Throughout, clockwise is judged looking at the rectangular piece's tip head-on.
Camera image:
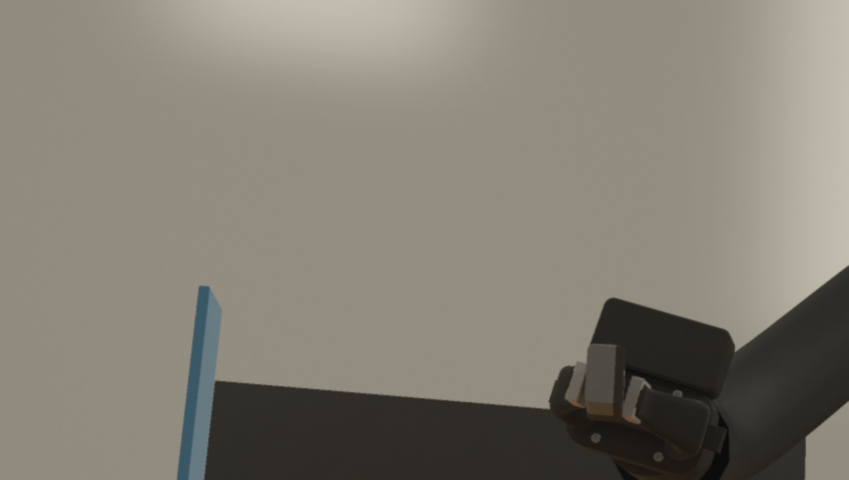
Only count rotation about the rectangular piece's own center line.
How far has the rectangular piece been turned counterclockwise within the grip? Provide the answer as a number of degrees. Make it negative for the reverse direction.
15
